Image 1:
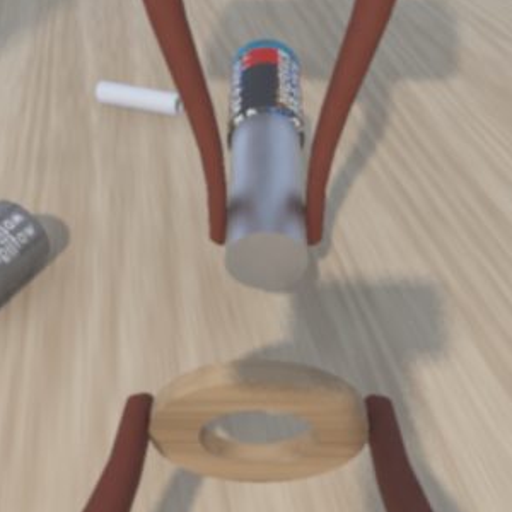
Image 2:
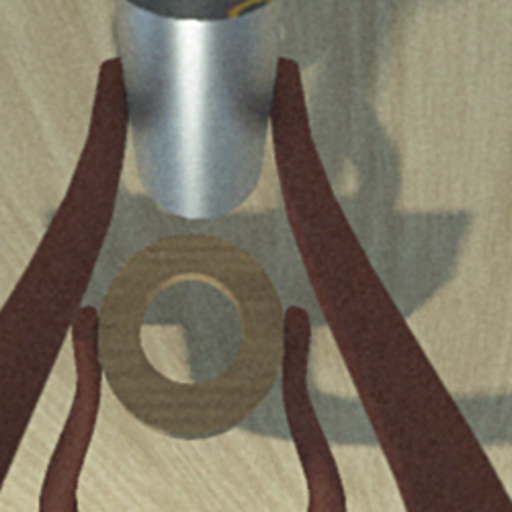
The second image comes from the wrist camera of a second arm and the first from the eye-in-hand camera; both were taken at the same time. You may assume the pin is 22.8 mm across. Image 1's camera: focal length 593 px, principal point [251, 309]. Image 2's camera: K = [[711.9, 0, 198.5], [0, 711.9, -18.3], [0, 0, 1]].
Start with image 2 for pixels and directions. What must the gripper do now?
Move the held spacer 2.0 mm right and 12.5 mm away from the camera. Then guide it straight on.
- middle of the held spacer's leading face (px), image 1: [258, 417]
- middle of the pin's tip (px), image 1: [266, 262]
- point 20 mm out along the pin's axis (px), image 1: [266, 320]
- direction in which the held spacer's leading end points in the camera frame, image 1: [0.01, -0.78, 0.63]
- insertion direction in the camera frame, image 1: [0.01, -0.78, 0.63]
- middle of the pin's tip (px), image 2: [199, 157]
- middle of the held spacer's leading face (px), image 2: [191, 325]
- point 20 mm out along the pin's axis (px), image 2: [199, 206]
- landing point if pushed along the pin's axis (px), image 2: [188, 225]
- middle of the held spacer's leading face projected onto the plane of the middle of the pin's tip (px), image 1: [259, 228]
